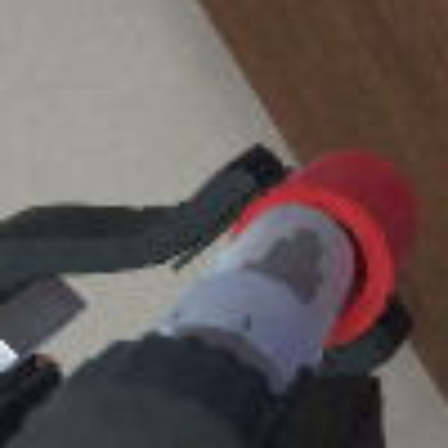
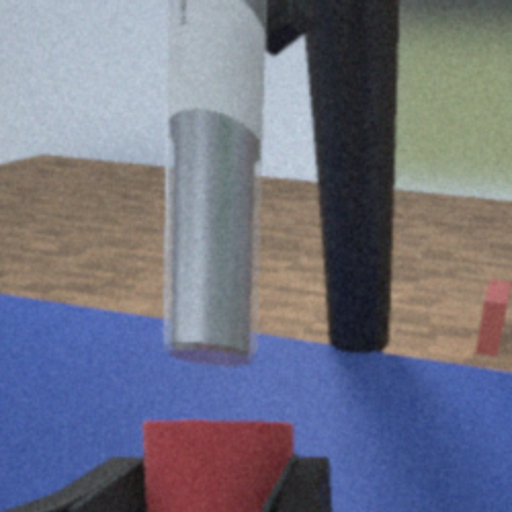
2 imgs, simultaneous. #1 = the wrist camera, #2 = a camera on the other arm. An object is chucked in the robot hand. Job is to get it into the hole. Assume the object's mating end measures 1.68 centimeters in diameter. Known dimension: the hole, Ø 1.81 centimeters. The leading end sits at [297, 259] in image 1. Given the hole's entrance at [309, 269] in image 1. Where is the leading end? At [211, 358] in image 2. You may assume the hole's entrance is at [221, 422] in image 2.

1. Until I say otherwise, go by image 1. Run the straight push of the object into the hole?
No. Tilt the object's tail end 4 degrees left, pivoting on its leading end. Move the object 1.3 mm left and 4.5 mm down in the image. Then guide it straight in.
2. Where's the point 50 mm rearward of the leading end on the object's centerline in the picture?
[224, 373]
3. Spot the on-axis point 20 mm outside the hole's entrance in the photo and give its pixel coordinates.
[279, 303]
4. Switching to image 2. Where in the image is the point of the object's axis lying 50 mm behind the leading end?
[217, 86]
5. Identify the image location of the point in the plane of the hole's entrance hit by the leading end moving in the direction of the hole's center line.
[213, 423]
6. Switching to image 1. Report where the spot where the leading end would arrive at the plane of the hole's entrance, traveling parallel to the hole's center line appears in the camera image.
[314, 241]
